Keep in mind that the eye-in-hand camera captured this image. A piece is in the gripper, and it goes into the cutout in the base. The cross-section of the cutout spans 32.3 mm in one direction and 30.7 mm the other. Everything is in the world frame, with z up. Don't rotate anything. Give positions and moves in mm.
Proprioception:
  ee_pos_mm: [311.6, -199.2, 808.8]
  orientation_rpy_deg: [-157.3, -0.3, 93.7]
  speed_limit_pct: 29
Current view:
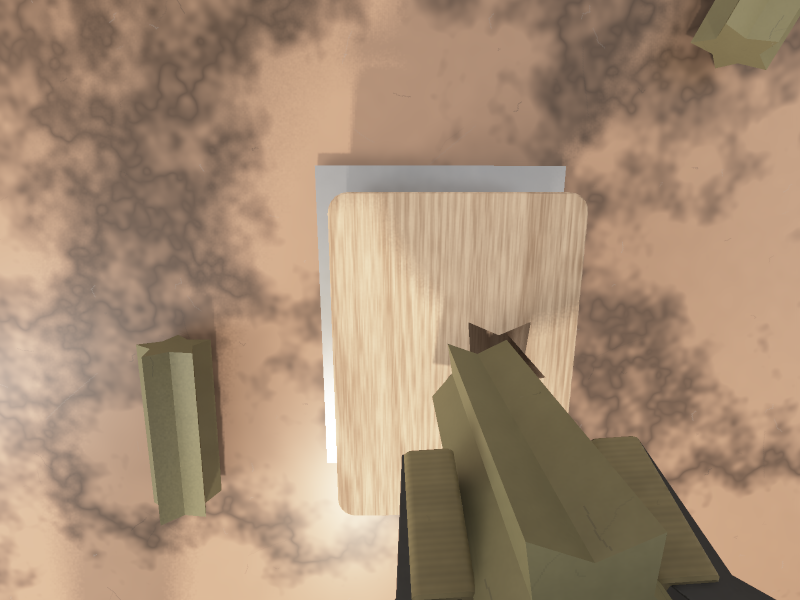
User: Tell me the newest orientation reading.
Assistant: [-157.3, -0.3, 93.7]
